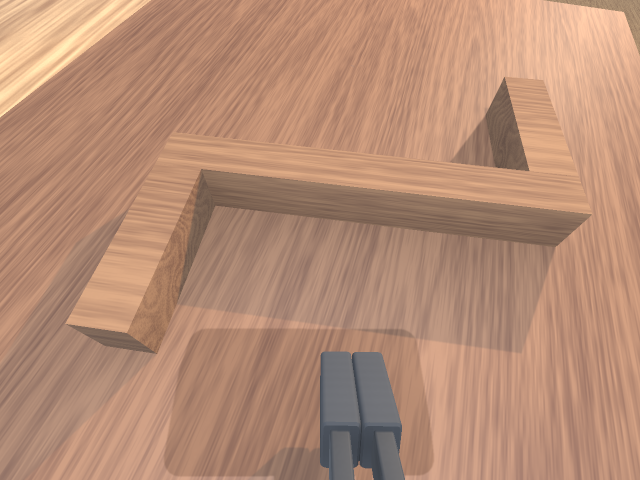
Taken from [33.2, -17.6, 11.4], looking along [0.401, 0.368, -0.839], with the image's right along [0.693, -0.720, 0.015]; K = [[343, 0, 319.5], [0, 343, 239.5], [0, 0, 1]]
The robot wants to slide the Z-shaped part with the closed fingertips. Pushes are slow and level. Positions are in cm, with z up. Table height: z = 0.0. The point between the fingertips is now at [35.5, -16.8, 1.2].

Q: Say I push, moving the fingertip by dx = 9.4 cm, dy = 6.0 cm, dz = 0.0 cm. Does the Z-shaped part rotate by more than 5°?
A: Yes.

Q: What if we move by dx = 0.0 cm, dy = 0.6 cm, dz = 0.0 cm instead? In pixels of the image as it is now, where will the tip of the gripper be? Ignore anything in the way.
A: [335, 355]

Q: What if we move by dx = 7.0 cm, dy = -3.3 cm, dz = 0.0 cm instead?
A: [565, 284]

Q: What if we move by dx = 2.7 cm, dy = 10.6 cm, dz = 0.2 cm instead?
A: [204, 139]
